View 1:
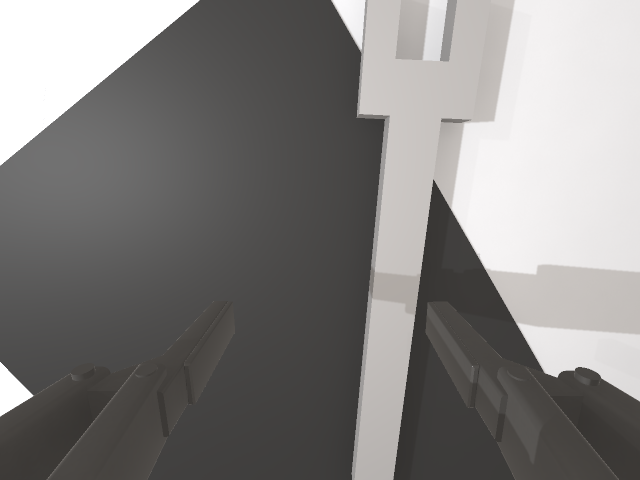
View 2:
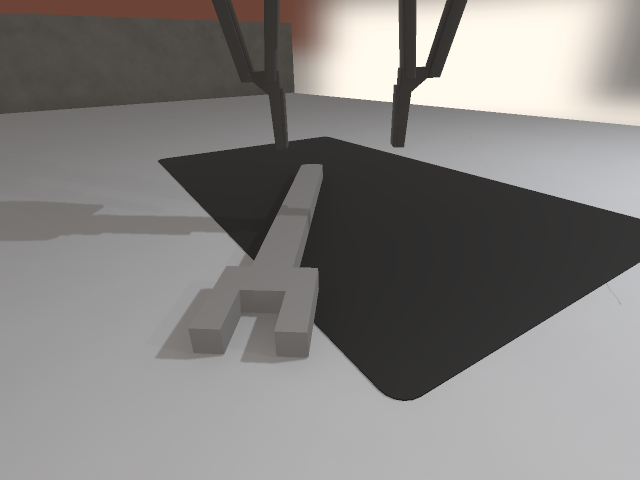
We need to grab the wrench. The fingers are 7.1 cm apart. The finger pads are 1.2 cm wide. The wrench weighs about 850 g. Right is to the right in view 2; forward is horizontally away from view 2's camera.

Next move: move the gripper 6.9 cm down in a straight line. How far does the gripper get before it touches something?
About 5.2 cm
